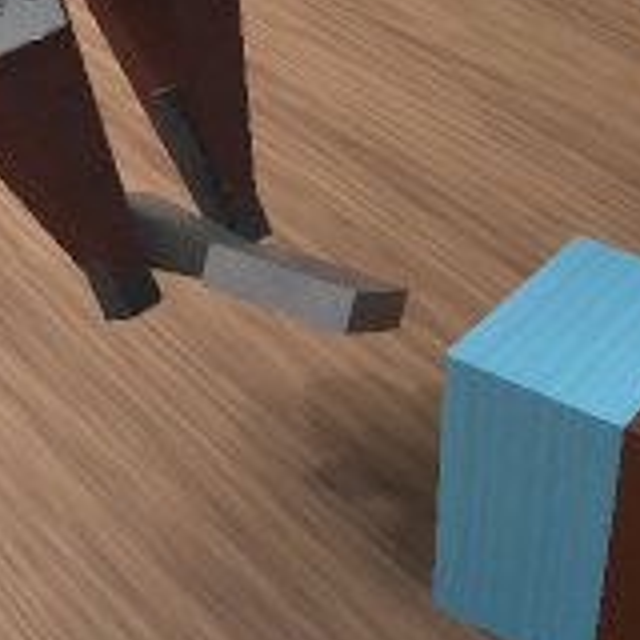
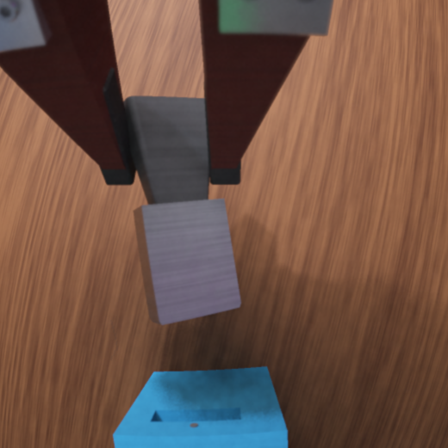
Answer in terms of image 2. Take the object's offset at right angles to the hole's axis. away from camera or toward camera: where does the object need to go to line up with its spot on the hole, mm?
toward camera, 3 mm

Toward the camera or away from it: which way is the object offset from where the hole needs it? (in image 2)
Away

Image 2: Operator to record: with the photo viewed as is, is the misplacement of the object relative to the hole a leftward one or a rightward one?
Rightward

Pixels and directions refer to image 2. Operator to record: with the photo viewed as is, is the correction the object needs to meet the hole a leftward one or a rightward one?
Leftward

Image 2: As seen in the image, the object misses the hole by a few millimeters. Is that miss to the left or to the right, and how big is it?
To the right, 2 mm

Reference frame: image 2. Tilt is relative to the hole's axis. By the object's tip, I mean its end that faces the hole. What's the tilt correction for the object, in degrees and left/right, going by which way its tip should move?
5° left

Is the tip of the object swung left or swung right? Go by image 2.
It's swung right.

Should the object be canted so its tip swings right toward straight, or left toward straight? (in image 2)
Left
